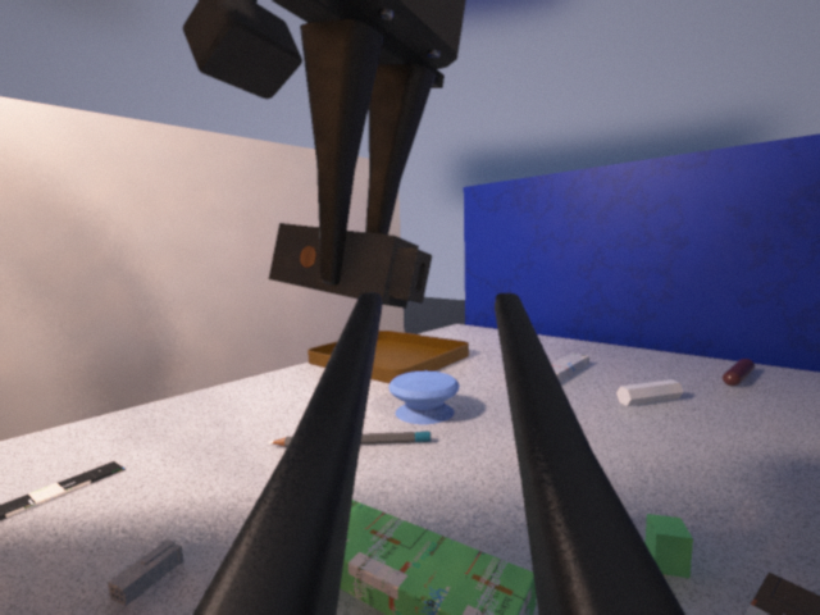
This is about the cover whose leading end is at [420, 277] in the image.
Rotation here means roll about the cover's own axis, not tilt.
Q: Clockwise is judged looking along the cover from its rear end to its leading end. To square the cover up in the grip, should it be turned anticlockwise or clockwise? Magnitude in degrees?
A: Clockwise, 13°

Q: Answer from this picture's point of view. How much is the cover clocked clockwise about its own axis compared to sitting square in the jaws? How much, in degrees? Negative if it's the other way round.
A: 13

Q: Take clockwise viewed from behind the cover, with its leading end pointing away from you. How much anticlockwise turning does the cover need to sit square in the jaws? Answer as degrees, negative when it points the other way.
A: -13
